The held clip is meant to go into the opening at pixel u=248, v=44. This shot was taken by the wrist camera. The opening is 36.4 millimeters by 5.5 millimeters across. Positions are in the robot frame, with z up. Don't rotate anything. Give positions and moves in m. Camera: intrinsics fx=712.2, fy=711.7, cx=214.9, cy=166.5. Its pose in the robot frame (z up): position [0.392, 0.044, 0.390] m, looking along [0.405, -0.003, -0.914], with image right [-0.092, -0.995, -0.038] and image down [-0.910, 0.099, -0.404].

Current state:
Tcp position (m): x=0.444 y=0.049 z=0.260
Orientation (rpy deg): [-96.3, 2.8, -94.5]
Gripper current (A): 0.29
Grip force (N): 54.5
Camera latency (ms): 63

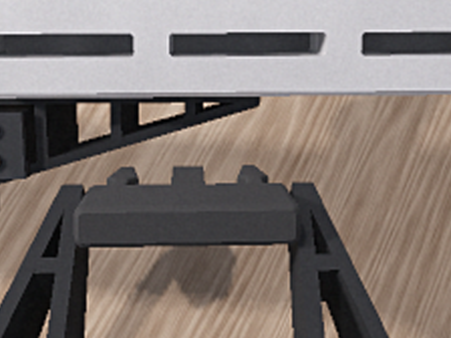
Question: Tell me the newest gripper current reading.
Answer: 0.29 A
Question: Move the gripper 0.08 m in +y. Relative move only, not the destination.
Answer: x=0.000 y=0.080 z=0.000
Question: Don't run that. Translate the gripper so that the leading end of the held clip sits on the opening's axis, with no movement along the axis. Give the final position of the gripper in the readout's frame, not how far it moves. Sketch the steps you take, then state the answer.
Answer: Now at x=0.444 y=0.049 z=0.260
Move by x=0.023 y=-0.017 z=0.017
x: 0.444 + 0.023 = 0.467
y: 0.049 - 0.017 = 0.032
z: 0.260 + 0.017 = 0.277
Final answer: x=0.467 y=0.032 z=0.277
